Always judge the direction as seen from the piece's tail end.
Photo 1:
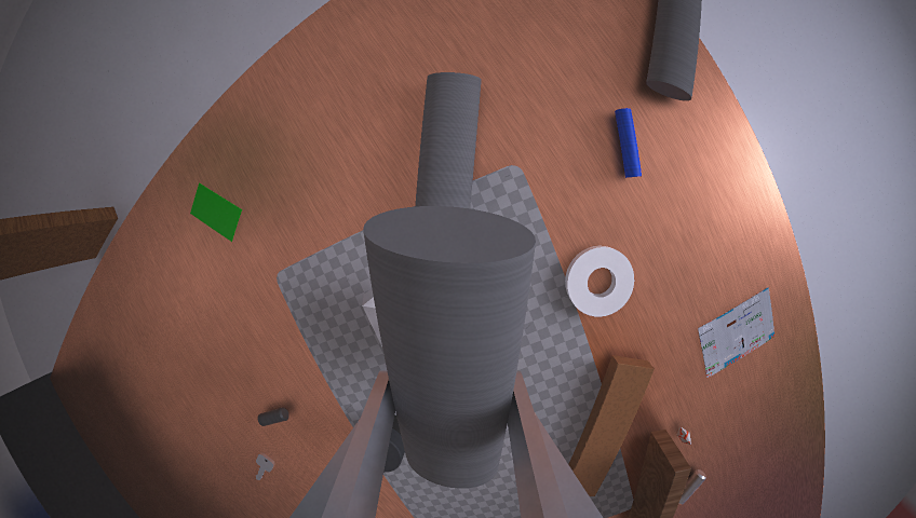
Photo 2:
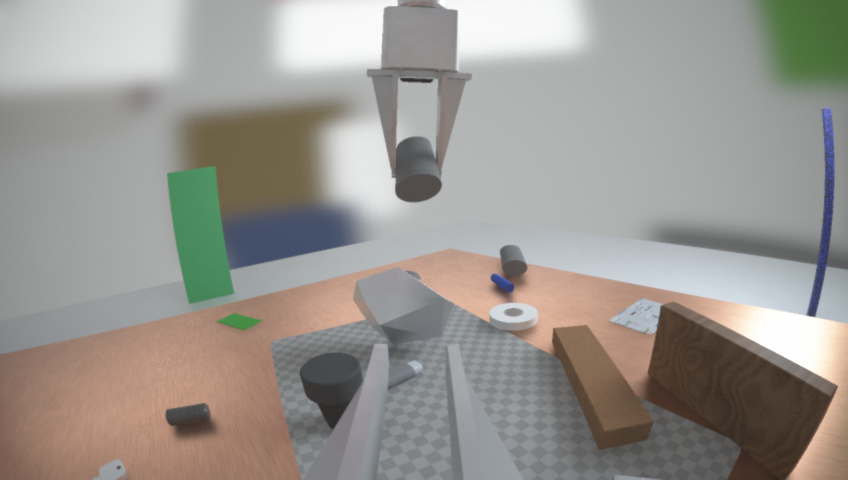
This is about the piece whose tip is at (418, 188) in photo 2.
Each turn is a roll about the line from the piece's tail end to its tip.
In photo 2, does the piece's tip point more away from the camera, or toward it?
Toward
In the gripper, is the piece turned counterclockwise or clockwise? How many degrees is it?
Clockwise, 15°
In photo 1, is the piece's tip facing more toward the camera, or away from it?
Away
